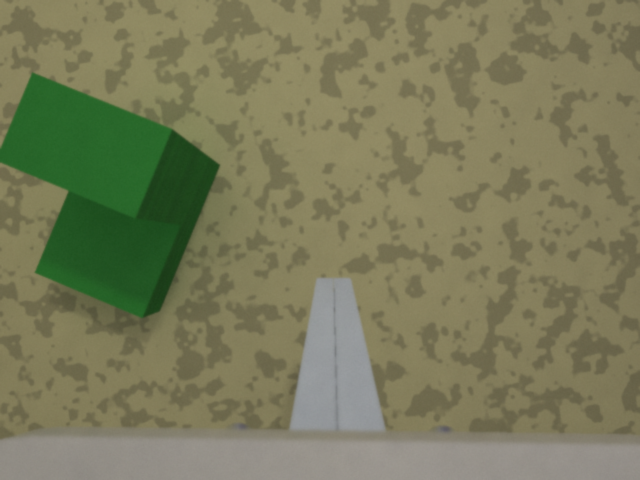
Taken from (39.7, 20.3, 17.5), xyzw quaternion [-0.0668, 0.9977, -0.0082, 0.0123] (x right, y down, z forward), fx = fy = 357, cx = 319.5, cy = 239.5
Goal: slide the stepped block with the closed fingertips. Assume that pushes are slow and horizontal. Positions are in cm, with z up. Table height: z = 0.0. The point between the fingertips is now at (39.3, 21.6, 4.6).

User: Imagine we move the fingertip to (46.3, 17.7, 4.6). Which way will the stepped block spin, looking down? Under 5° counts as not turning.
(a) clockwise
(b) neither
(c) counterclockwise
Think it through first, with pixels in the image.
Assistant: The push goes from (333, 282) to (159, 150).
In the image, it goes mostly left.
The center of mass is at (124, 190). Projected to the push's height, it's at (86, 180).
The push's line passes above the center of mass.
Pushing left, above the center of mass, turns it counterclockwise.
Answer: c
